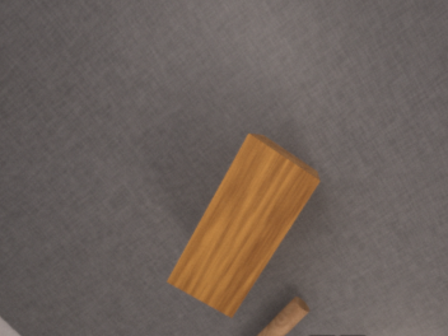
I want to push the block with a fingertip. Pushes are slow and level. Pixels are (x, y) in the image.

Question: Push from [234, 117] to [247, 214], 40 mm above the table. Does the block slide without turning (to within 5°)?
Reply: No
